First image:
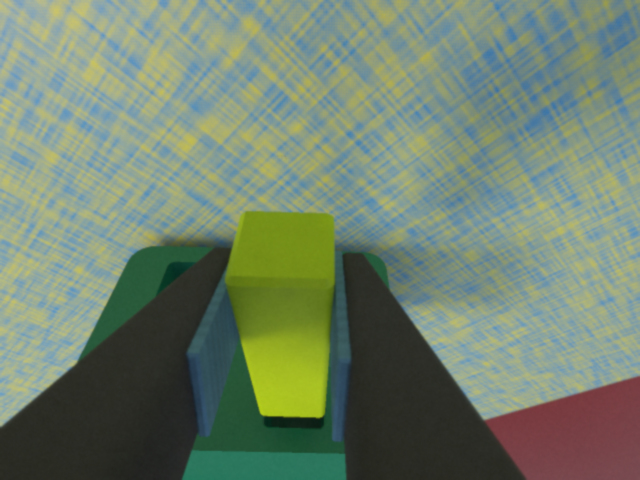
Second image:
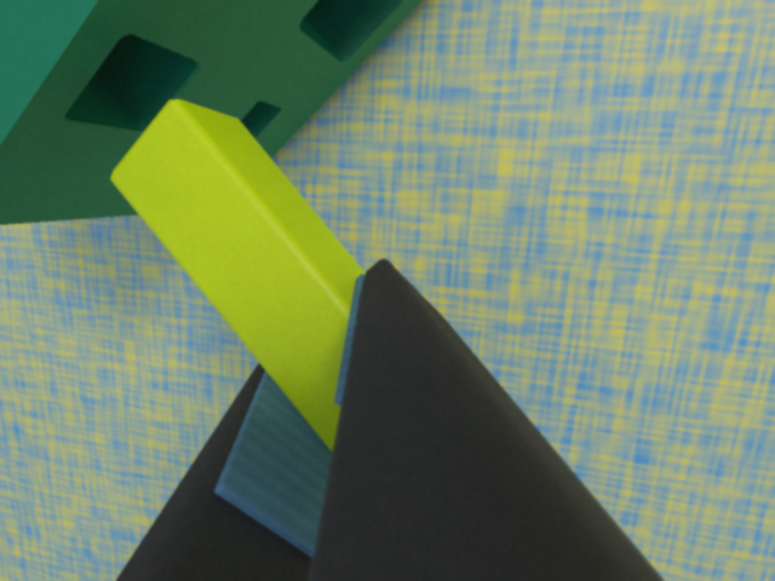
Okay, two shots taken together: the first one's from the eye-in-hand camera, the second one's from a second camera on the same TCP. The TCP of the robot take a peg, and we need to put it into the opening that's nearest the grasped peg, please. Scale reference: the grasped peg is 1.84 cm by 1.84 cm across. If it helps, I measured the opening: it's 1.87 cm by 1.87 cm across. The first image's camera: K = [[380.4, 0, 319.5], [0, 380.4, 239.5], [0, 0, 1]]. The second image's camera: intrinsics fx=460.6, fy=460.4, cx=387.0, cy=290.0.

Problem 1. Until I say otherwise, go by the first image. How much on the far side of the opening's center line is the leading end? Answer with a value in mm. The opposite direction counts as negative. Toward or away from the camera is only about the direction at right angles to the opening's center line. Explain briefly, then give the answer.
The first image: leading end at (294, 385), opening at (295, 397)
The second image: leading end at (175, 143), opening at (137, 90)
Let g be the gap along the axis, d the offset away from the first image's camera, and s the offset to the right in the first image
s ≈ -0.2 mm
In the first image it looks 3.2 mm out along the axis: 0.4 g + 0.92 d = 3.2
In the second image it looks 9.4 mm out along the axis: 0.84 g + 0.47 d + 0.28 s = 9.4
Solving: g = 12.3 mm, d = -1.9 mm
=> -1.9
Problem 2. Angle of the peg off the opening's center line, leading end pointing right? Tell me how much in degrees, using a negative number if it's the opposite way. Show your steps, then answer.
Leading end at (294, 385)
50 mm back along its center line: (286, 284)
If it were straight, that would be at (291, 277)
The difference has a component of 4.7 px left
At about 4.89 px/mm, that's 4.7 / 4.89 = 1.0 mm
Its back end leans asin(1.0 / 50) = 1° that way, so its leading end points right
=> 1
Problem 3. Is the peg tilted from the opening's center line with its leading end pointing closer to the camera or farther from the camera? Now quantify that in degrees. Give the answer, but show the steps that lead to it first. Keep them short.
If it were straight, the peg would be seen about 25° from end-on
It's seen about 23° from end-on
Its back end leans 25 - 23 = 2° closer to the camera, so its leading end points farther from the camera
=> Farther, 2°
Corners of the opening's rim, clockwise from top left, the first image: (269, 369), (324, 370), (324, 428), (263, 426)
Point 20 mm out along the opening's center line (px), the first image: (294, 367)
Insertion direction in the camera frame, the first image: [-0.03, 0.72, 0.70]
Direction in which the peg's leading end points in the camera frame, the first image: [-0.02, 0.69, 0.72]
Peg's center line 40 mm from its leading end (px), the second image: (320, 319)
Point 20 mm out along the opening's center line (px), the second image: (209, 177)
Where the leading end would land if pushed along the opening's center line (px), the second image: (129, 88)
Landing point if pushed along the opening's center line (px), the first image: (294, 403)
